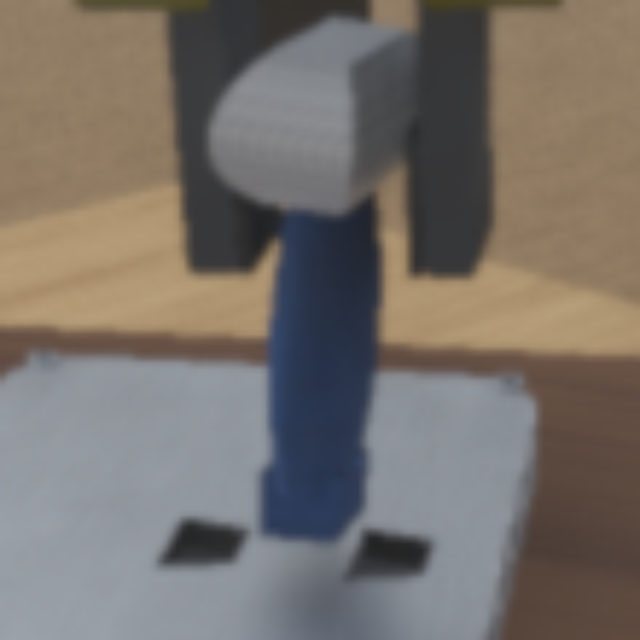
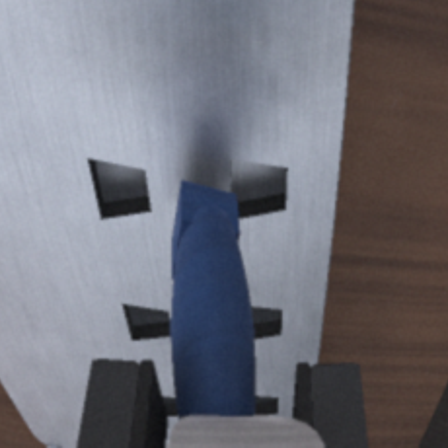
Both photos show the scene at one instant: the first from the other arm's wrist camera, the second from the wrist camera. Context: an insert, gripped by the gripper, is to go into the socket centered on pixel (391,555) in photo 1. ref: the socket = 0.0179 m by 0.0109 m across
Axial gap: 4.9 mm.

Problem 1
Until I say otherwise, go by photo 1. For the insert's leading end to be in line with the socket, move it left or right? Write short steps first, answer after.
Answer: Leading end at (316, 521), socket at (391, 555)
Gap along the axis ≈ 4.9 mm
Pushed straight in, it lands at (316, 552)
Its miss has a component of 74.9 px left
Scale that way ≈ 7.05 px/mm
Offset = 74.9 / 7.05 = 10.6 mm
=> Right
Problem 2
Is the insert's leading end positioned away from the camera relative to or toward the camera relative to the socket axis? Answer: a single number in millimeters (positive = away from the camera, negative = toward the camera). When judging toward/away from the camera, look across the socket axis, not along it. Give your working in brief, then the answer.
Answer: Photo 1: leading end at (316, 521), socket at (391, 555)
Photo 2: leading end at (203, 211), socket at (259, 190)
Let g be the gap along the axis, d the offset away from photo 1's camera, and s the offset to the right in photo 1
s ≈ -10.6 mm
In photo 1 it looks 4.8 mm out along the axis: 0.9 g + 0.43 d + 0.01 s = 4.8
In photo 2 it looks 3.7 mm out along the axis: 0.73 g - 0.68 d - 0.09 s = 3.7
Solving: g = 4.9 mm, d = 1.2 mm
=> +1.2
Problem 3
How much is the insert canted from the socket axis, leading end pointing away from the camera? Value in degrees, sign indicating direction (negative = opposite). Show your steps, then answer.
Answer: If it were straight, the insert would be seen about 65° from end-on
It's seen about 65° from end-on
Its tail end leans 65 - 65 = 0°
=> 0
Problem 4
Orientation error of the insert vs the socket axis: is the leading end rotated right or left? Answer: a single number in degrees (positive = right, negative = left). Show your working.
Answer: Leading end at (316, 521)
50 mm back along its center line: (333, 173)
If it were straight, that would be at (308, 171)
The difference has a component of 24.9 px right
At about 7.71 px/mm, that's 24.9 / 7.71 = 3.2 mm
Its tail end leans asin(3.2 / 50) = 4° that way, so its leading end points left
=> -4
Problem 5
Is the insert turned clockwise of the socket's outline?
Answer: Yes.
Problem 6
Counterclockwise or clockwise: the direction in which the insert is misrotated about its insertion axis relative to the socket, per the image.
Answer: clockwise
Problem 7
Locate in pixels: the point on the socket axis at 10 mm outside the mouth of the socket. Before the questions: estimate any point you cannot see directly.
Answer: (391, 490)
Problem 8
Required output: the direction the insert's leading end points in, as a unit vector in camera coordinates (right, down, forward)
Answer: [-0.07, 0.88, 0.48]
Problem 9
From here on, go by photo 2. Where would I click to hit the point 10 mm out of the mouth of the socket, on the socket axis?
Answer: (260, 229)
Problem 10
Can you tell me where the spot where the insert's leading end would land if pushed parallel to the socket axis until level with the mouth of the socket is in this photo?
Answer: (204, 193)
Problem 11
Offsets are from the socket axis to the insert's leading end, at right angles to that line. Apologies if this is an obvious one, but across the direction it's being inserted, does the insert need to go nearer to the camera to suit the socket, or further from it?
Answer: nearer
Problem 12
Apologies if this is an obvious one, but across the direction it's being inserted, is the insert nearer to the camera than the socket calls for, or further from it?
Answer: further
